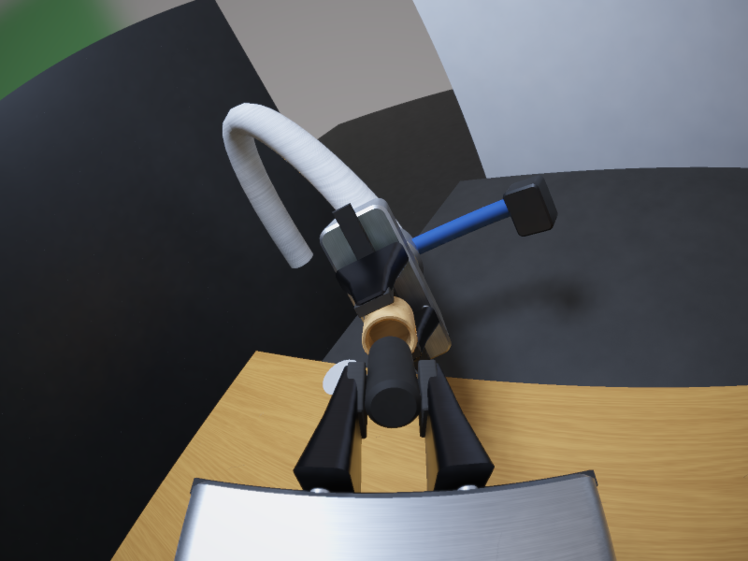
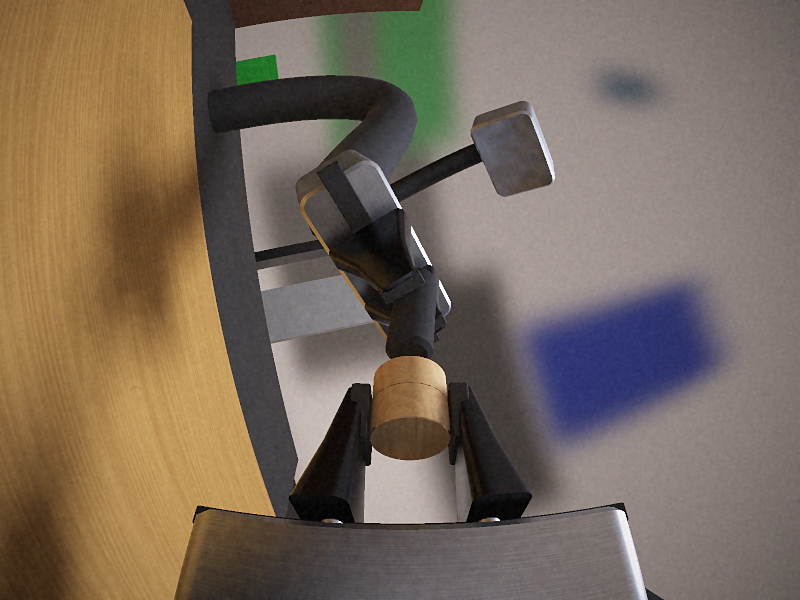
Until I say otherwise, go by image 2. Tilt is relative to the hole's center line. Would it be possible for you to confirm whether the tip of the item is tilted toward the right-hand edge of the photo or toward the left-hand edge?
It is tilted toward the left-hand edge.
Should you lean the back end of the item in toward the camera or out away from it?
away
